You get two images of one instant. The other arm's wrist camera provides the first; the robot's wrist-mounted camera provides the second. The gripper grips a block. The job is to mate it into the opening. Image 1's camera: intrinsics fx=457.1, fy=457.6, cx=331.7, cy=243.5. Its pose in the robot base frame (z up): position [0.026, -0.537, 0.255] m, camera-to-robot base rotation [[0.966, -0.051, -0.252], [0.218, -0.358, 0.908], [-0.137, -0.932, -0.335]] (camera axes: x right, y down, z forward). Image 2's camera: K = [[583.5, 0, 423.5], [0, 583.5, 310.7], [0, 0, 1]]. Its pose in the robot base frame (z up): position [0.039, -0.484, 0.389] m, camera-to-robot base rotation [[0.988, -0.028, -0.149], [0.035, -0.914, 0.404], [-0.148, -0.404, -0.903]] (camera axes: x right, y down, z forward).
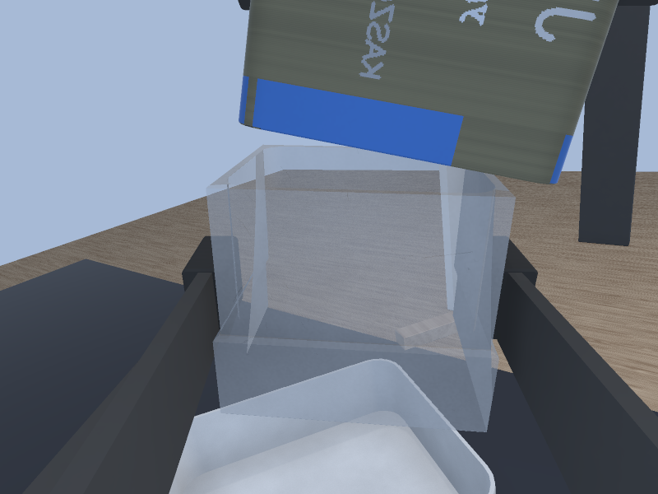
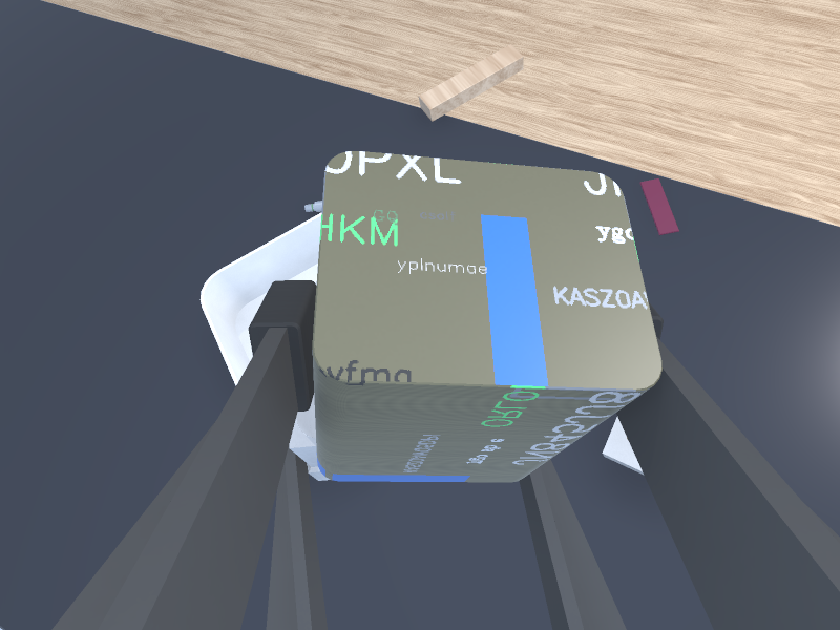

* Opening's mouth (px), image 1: (360, 165)
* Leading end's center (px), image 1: (395, 142)
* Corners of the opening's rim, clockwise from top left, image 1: (218, 185), (267, 145), (462, 150), (502, 194)
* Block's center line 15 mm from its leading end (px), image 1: (412, 63)
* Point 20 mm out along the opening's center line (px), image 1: (363, 77)
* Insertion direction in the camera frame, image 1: [0.00, 0.93, 0.38]
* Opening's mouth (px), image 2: (393, 352)
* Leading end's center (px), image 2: (424, 399)
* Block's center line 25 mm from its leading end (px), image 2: (441, 362)
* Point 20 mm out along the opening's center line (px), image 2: (390, 327)
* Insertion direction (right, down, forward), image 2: [0.00, 0.39, 0.92]
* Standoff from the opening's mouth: 8.3 mm
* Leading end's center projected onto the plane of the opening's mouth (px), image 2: (424, 406)
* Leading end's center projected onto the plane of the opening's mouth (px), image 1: (393, 183)
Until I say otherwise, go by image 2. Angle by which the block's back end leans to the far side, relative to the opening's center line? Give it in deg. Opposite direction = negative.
4
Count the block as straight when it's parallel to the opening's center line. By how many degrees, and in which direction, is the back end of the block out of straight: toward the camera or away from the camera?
4°, away from the camera
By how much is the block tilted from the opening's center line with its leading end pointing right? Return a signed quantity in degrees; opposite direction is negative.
-9
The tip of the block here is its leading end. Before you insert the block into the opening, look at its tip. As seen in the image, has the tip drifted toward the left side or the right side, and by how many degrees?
The left side, 9 degrees
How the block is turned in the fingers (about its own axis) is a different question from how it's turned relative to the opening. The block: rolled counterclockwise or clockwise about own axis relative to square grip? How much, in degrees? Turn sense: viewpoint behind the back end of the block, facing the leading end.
0 deg
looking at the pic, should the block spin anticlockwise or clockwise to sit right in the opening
anticlockwise
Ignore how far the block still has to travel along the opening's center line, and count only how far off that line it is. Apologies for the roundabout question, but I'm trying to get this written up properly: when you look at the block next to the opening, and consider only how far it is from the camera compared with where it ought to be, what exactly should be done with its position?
Move it farther from the camera
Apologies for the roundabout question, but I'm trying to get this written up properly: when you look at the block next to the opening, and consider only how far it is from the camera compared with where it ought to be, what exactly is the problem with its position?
It's too close to the camera
